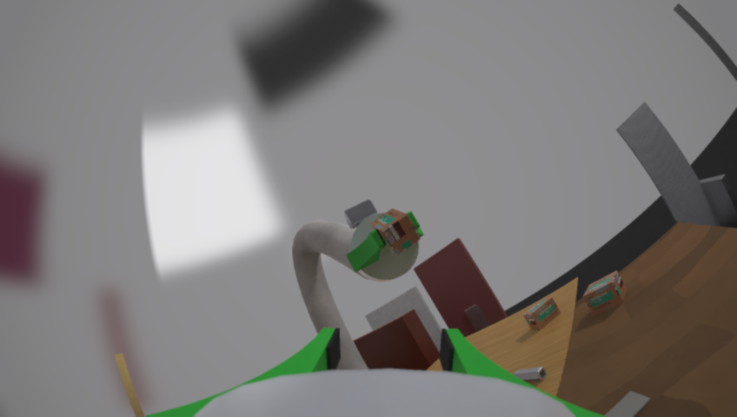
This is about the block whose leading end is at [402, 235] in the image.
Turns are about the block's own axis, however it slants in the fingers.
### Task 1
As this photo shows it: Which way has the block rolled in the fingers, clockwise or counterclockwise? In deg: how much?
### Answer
counterclockwise, 7°
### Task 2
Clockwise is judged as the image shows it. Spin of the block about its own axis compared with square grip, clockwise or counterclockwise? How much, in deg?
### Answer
counterclockwise, 7°
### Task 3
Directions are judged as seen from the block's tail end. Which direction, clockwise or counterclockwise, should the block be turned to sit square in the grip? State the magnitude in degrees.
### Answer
counterclockwise, 7°
